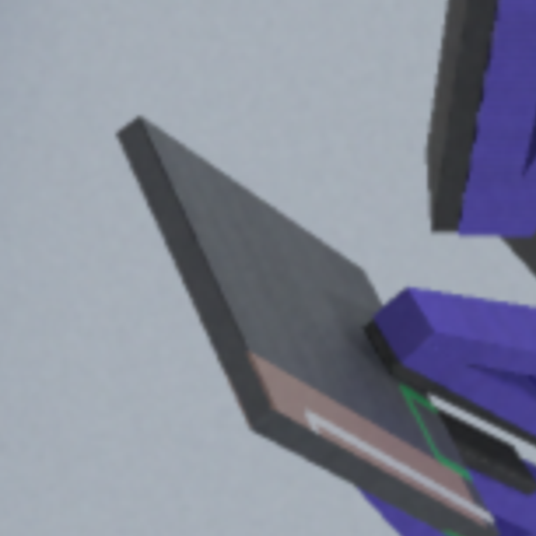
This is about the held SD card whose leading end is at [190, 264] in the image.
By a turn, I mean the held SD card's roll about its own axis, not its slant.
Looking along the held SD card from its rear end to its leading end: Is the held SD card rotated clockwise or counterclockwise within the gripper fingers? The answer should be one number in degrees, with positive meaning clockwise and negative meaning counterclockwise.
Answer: -5
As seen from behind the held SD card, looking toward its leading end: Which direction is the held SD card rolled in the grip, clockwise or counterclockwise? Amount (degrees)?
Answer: Counterclockwise, 5 degrees
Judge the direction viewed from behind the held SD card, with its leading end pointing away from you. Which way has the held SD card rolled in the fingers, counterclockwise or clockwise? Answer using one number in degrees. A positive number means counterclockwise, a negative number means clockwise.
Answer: 5
